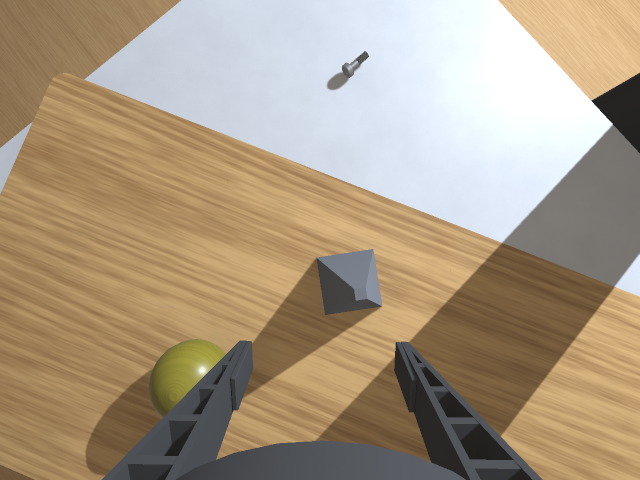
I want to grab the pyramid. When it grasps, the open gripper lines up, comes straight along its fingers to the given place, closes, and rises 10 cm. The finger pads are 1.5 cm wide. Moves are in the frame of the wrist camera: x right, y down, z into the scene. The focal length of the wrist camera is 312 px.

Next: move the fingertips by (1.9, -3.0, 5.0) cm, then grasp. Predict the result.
It's held firmly, and lifts cleanly.
